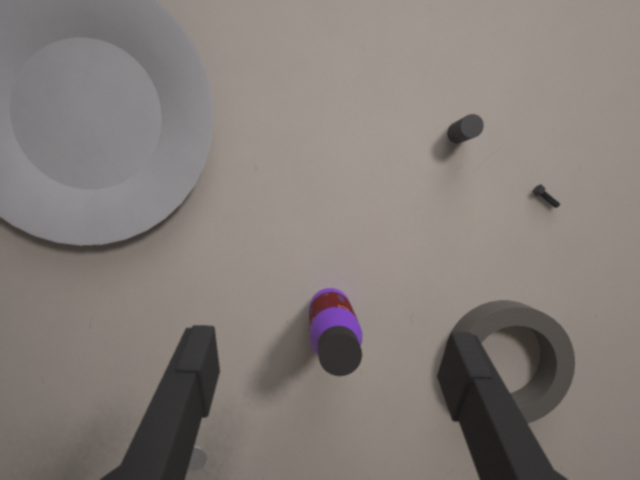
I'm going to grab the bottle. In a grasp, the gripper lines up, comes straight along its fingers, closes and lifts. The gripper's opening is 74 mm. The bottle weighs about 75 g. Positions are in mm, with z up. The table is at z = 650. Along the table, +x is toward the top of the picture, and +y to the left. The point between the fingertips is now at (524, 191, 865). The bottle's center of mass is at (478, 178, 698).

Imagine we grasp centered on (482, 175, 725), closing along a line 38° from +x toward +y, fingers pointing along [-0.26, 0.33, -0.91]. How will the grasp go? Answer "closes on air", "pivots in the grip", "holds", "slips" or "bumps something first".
holds
